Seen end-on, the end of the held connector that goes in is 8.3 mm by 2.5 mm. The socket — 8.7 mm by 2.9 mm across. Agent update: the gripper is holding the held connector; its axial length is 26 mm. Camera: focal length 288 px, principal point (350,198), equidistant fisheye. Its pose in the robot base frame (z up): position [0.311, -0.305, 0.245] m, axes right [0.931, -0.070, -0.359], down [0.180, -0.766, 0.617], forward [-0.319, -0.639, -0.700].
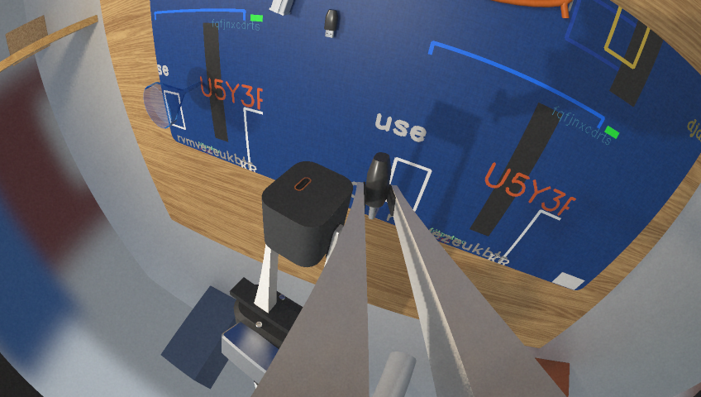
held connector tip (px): (373,213)
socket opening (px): (302,183)
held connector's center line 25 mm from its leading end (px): (381,158)
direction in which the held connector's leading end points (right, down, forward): [-0.06, 0.80, 0.59]
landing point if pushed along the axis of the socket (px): (373,214)
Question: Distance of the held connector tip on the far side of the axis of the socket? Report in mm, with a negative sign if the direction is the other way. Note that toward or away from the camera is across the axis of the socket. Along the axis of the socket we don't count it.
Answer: -9.6
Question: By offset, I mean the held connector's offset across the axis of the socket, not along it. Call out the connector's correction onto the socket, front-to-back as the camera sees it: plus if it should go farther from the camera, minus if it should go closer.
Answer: +9.6 mm
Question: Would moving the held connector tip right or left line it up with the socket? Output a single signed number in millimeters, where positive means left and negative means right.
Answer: 31.2
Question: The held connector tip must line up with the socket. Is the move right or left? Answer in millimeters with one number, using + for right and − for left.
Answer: -31.2
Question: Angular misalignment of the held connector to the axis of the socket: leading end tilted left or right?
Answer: right
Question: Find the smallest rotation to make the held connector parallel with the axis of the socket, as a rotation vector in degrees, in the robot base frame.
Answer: [4, -1, -9]
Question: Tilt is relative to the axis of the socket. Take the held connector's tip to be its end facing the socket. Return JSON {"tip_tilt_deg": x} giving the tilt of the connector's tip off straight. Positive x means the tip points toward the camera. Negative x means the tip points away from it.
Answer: {"tip_tilt_deg": 6}
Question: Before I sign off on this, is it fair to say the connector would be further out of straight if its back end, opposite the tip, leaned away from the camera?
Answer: Yes
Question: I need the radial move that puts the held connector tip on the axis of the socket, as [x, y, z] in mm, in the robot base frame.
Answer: [-31.5, 8.2, -1.2]
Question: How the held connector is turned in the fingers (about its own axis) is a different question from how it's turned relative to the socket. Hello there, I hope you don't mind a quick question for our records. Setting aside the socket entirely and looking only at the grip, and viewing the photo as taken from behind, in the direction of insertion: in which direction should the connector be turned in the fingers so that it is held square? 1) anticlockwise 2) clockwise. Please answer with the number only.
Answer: 1
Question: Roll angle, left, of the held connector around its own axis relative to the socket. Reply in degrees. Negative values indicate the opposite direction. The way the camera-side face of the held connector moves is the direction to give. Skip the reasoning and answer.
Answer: -5
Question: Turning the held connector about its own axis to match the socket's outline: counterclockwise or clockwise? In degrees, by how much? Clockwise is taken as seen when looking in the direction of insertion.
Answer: clockwise, 5°
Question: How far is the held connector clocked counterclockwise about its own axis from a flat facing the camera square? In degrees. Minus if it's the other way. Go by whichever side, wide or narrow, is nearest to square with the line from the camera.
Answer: -13
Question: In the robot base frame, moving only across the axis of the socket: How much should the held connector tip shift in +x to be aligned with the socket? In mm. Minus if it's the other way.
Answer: -31.5
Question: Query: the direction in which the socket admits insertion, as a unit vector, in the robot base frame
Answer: [-0.25, -0.97, 0.03]
